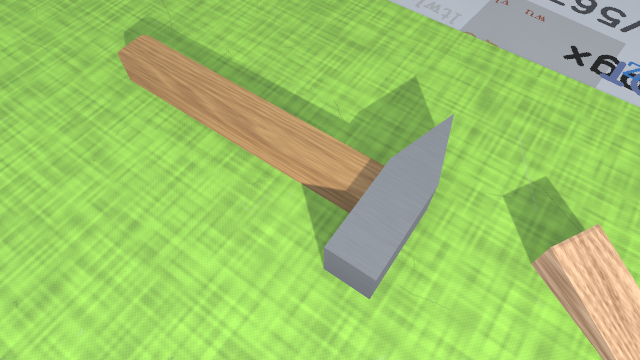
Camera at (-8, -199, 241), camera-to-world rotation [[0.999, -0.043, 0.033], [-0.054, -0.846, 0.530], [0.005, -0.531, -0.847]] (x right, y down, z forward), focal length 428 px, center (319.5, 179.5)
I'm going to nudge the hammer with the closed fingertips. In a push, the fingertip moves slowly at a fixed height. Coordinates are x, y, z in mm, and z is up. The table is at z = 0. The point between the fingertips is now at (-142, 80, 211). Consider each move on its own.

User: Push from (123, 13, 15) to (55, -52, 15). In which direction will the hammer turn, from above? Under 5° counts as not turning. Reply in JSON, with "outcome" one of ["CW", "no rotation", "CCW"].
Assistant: {"outcome": "no rotation"}

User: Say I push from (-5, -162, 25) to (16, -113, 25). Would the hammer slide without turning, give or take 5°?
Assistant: Yes

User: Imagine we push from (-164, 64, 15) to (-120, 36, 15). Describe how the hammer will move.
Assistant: It slides along with almost no turn.
